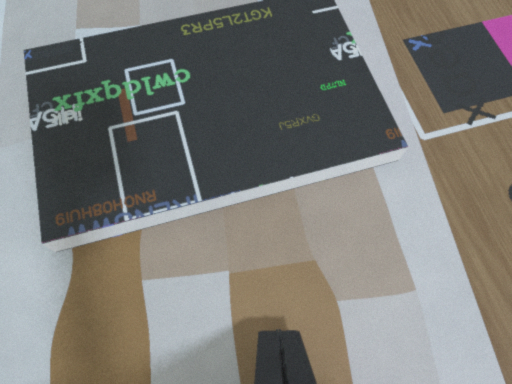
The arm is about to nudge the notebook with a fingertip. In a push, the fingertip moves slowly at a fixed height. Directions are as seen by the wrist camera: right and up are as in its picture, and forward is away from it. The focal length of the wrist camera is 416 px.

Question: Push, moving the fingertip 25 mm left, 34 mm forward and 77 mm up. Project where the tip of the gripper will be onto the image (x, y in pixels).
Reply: [217, 132]

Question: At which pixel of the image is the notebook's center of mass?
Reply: [207, 104]

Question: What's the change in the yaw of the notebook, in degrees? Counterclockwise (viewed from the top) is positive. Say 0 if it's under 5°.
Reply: 0
